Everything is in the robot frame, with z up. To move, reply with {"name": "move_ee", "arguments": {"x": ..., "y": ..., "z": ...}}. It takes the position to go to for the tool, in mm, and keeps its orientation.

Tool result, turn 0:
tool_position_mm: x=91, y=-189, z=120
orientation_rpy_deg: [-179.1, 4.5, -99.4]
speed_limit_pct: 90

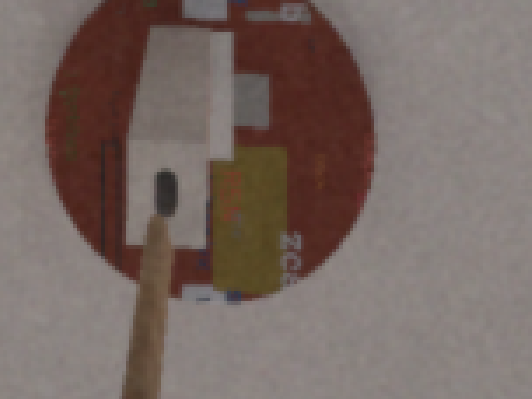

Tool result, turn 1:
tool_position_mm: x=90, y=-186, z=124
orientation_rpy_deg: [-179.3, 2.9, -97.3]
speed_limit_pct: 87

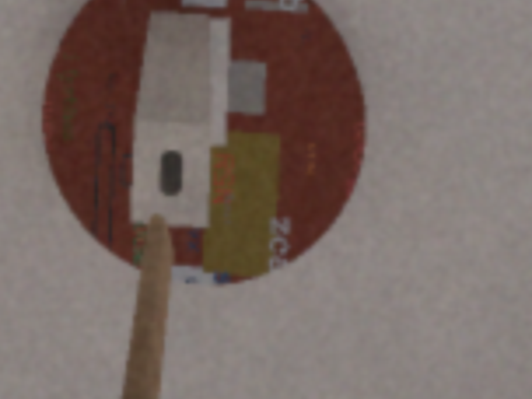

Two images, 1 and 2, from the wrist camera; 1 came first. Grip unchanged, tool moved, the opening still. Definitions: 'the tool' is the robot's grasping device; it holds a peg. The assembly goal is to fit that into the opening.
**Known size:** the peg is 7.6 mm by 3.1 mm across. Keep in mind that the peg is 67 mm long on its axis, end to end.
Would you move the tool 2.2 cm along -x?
{"name": "move_ee", "arguments": {"x": 68, "y": -186, "z": 124}}

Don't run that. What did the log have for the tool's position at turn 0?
x=91, y=-189, z=120
